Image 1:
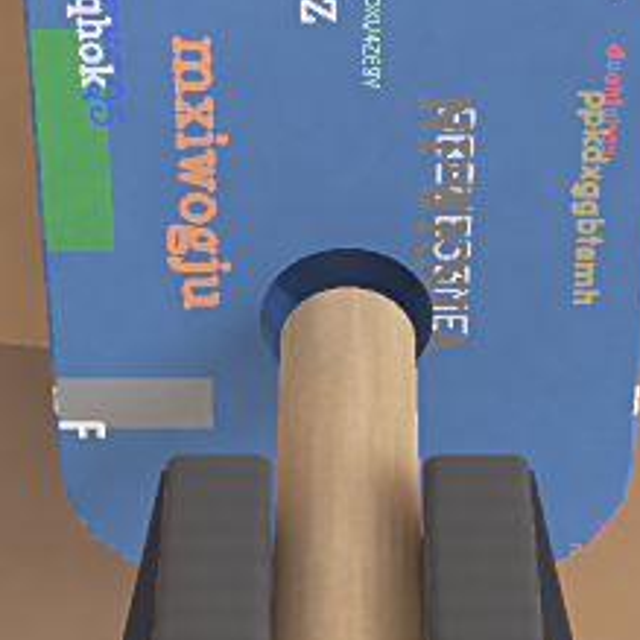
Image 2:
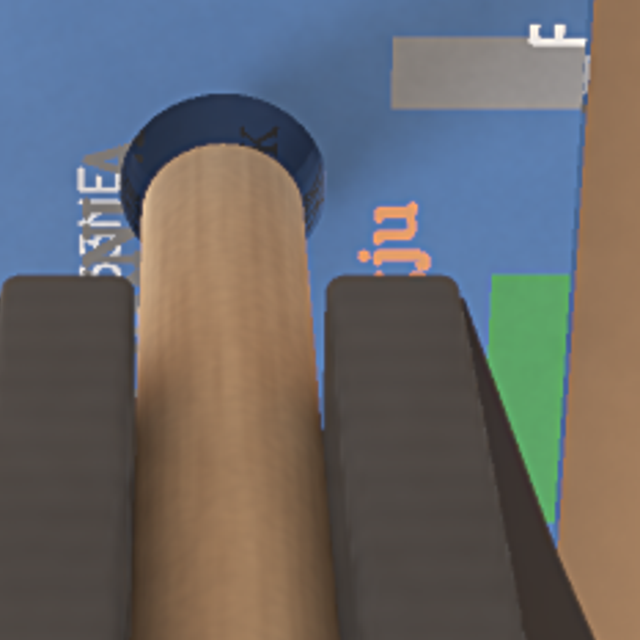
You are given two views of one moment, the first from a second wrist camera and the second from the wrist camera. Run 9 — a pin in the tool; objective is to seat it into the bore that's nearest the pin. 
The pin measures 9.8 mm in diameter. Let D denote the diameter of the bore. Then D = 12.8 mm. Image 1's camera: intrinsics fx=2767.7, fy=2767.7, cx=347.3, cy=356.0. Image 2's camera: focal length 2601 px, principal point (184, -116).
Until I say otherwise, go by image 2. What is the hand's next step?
It's lined up and straight, so guide it straight in.
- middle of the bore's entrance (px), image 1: (346, 319)
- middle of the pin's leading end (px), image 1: (347, 342)
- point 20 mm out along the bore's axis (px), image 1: (347, 492)
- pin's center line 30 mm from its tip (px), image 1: (347, 620)
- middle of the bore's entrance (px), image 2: (223, 187)
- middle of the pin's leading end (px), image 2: (222, 216)
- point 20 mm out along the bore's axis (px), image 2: (226, 364)
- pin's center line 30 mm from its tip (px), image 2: (231, 513)
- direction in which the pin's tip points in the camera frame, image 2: [0.00, -0.37, 0.93]
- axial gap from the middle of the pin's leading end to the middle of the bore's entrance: 3.2 mm
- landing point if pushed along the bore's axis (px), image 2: (222, 190)
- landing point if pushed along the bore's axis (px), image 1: (347, 317)
